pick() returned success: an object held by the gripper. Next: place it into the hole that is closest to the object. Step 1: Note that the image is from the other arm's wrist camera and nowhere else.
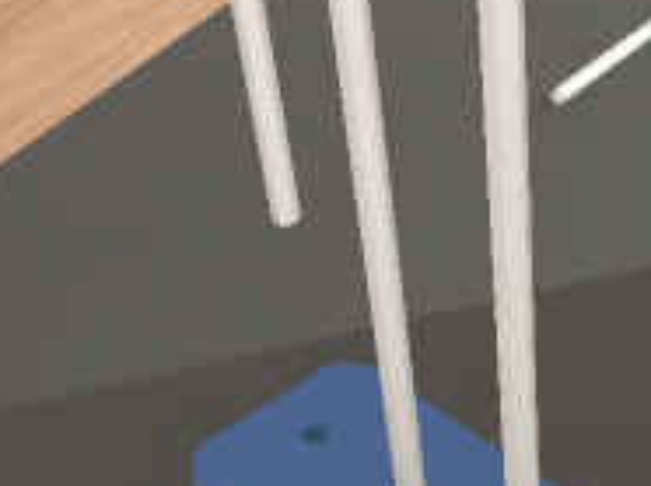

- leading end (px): (287, 219)
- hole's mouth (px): (314, 432)
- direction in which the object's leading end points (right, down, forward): [0.17, 0.69, 0.70]
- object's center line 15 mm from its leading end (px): (266, 105)
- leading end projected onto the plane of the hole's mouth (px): (317, 383)
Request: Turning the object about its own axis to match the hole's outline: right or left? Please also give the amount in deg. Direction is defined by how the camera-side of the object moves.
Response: Hard to tell from this view: probably between 35 degrees left and 11 degrees right. I'd look again from closer, or from another side.
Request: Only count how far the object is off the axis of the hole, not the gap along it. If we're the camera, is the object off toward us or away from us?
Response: away from us
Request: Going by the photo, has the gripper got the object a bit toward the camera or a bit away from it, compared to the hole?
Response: A bit away from the camera, 9.5 mm.
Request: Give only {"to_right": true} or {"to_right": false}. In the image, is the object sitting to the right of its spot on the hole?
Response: {"to_right": true}
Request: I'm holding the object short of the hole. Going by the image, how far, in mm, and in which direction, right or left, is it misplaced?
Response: 1.4 mm, right
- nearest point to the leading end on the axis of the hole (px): (283, 266)
